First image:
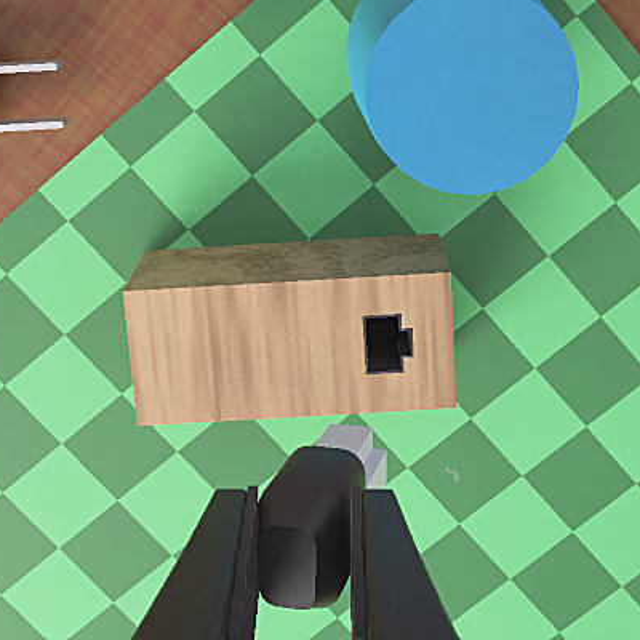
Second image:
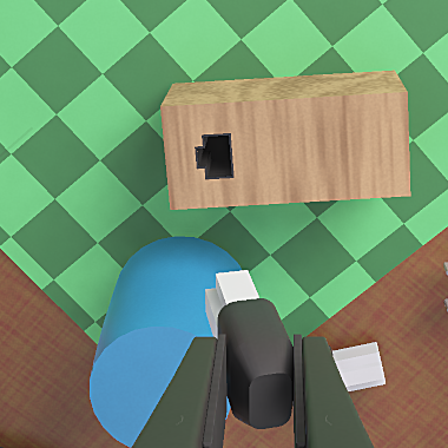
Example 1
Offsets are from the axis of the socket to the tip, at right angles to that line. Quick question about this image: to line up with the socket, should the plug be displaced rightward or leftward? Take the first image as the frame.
It should be displaced rightward.

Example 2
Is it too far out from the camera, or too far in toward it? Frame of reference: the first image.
Too far in toward the camera, 8.7 mm.

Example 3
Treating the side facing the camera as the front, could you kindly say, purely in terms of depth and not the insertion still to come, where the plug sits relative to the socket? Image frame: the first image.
In front of it

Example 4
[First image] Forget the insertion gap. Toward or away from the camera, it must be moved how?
Away from the camera

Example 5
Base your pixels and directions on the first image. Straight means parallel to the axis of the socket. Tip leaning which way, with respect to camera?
Away from the camera.

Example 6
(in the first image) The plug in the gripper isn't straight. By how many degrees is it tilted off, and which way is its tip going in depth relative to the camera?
5°, tip away from the camera

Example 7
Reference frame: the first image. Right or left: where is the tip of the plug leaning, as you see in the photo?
right

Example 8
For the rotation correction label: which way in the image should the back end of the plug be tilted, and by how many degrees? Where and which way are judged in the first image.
Right, 14°

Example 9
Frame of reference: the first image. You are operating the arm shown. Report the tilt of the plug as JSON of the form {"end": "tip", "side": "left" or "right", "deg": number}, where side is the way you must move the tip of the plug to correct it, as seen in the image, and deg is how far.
{"end": "tip", "side": "left", "deg": 14}

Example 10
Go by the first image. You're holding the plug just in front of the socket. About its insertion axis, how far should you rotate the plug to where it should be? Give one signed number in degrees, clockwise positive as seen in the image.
-4°

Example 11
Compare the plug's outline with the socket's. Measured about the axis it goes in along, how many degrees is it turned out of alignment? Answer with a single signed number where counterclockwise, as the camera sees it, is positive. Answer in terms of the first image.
-4 degrees
